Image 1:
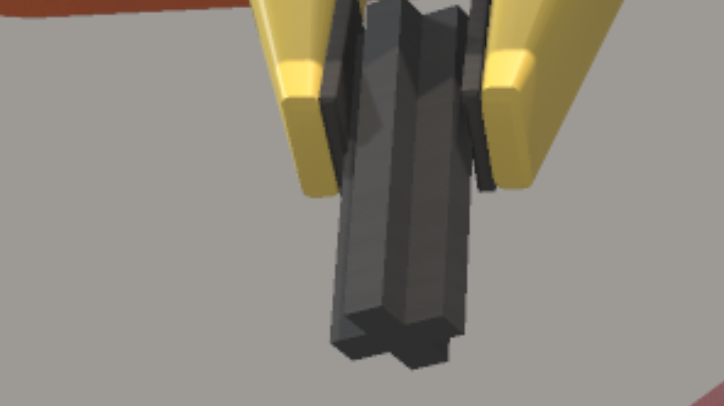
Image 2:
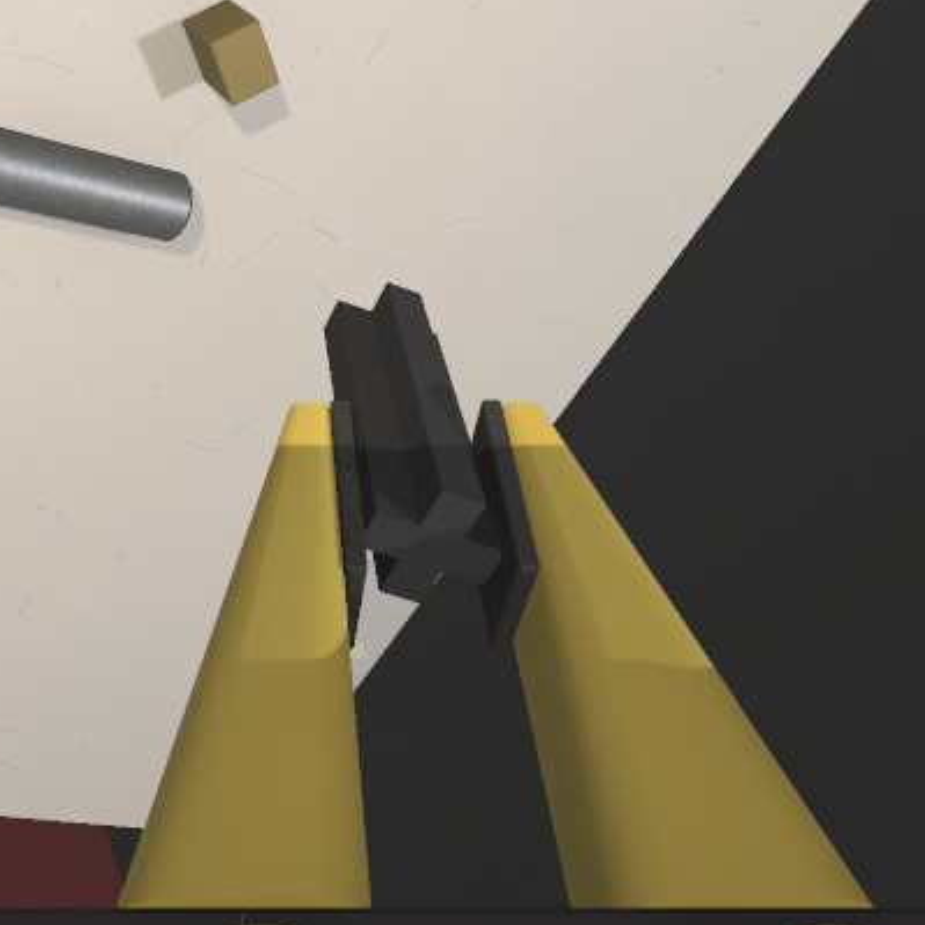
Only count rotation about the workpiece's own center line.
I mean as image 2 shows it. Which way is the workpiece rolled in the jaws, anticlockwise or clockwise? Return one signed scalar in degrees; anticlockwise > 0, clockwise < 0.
-21.5
